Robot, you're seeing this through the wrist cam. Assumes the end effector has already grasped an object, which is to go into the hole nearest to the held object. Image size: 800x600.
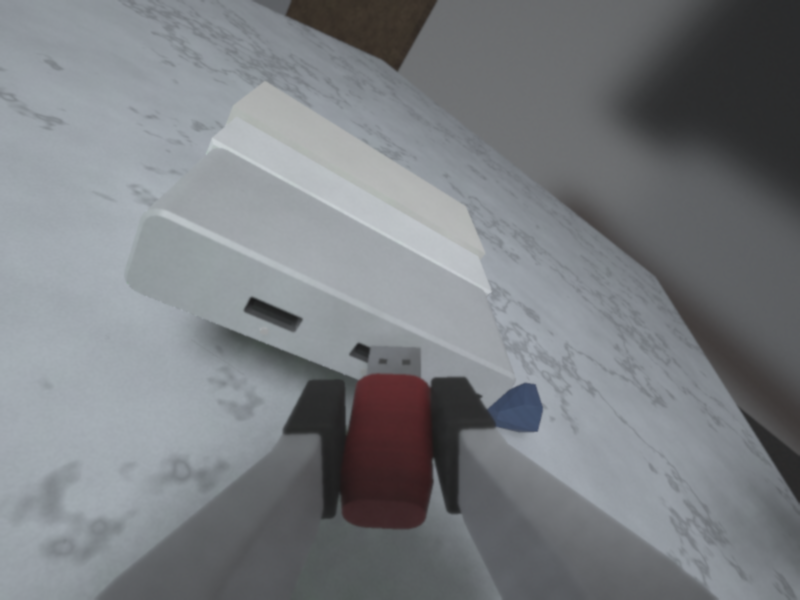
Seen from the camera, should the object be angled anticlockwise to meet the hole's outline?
No
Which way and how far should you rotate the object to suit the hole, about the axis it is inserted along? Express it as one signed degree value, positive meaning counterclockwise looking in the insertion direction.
-32°
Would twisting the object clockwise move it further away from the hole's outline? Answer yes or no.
No
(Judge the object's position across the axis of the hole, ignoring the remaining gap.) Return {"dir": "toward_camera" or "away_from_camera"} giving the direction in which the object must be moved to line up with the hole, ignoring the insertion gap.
{"dir": "away_from_camera"}
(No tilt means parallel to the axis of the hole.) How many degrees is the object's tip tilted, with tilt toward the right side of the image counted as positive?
5°
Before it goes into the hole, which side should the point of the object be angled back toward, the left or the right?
It should be angled back toward the left.
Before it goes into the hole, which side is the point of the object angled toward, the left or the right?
It's angled toward the right.
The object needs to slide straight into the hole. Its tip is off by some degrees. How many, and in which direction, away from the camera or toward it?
3 degrees, away from the camera.
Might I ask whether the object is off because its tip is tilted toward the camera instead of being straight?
No
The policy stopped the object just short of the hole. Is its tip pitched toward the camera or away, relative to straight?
Its tip is pitched away from the camera.
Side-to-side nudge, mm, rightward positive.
-5.1 mm
